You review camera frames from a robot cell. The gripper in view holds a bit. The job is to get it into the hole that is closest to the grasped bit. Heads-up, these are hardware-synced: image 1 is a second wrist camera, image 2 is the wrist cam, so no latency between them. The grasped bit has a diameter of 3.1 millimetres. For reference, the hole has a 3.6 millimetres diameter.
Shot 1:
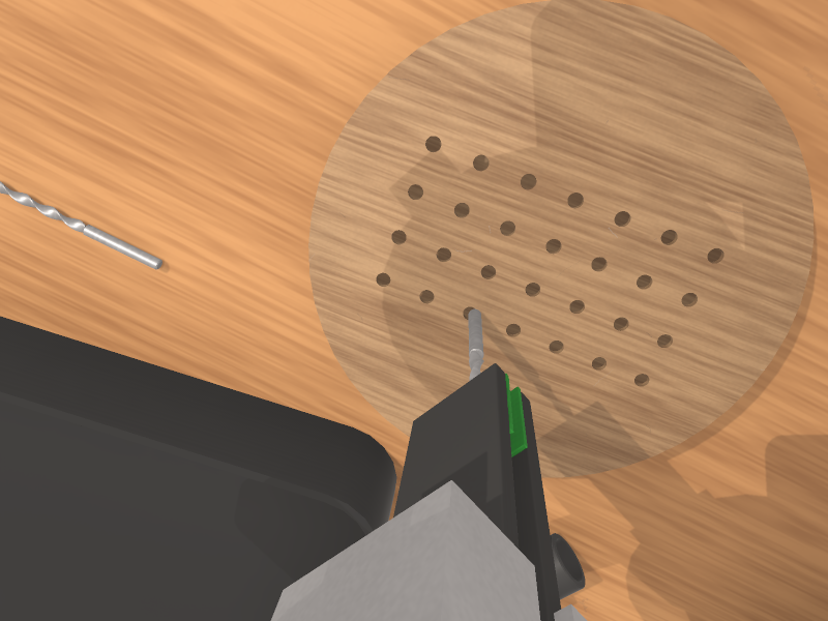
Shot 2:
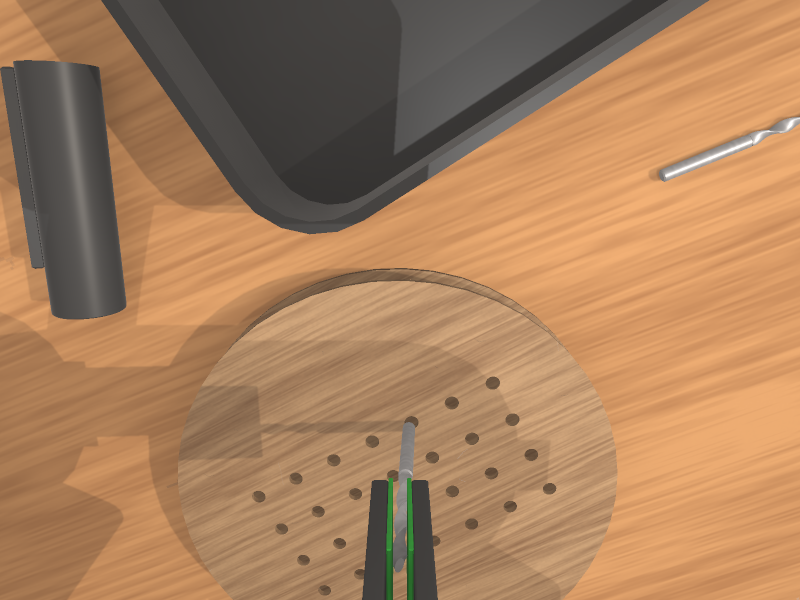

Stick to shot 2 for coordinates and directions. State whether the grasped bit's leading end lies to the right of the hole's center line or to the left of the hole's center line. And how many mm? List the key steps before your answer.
Leading end at [409, 427], hole at [411, 422]
Gap along the axis ≈ 0.7 mm
Pushed straight in, it lands at [408, 425]
Its miss has a component of 2.7 px to the left
Scale that way ≈ 3.91 px/mm
Offset = 2.7 / 3.91 = 0.7 mm
Answer: left, 0.7 mm
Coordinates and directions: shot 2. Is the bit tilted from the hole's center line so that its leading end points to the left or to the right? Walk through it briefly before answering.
Leading end at [409, 427]
30 mm back along its center line: [404, 498]
If it were straight, that would be at [411, 499]
The difference has a component of 7.1 px to the left
At about 4.9 px/mm, that's 7.1 / 4.9 = 1.4 mm
Its back end leans asin(1.4 / 30) = 3° that way, so its leading end points to the right
Answer: right
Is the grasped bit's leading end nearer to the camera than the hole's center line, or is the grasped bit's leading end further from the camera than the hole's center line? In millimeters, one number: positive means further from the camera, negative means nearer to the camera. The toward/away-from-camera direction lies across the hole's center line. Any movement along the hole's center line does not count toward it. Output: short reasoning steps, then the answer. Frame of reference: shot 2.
Shot 2: leading end at [409, 427], hole at [411, 422]
Shot 1: leading end at [474, 314], hole at [470, 313]
Let g be the gap along the axis, d the offset away from shot 2's camera, and s the offset to the right in shot 2
s ≈ -0.7 mm
In shot 2 it looks 1.1 mm out along the axis: 0.47 g + 0.88 d = 1.1
In shot 1 it looks 0.1 mm out along the axis: 0.36 g - 0.65 d - 0.67 s = 0.1
Solving: g = 0.6 mm, d = 0.9 mm
Answer: 0.9
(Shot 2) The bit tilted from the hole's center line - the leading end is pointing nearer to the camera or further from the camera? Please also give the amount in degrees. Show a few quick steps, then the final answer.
If it were straight, the bit would be seen about 29° from end-on
It's seen about 28° from end-on
Its back end leans 29 - 28 = 1° nearer to the camera, so its leading end points further from the camera
Answer: further, 1 deg
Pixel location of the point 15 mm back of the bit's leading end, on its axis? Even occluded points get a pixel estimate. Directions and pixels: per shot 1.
[475, 341]
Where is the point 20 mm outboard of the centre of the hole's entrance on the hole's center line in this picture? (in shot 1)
[468, 346]
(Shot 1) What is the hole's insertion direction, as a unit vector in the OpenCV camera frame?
[0.11, -0.35, 0.93]
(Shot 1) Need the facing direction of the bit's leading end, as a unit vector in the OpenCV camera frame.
[0.08, -0.39, 0.92]
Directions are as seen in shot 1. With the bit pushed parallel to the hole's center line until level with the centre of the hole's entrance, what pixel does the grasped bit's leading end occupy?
[474, 313]
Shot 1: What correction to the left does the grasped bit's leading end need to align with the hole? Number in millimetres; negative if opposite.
1.1
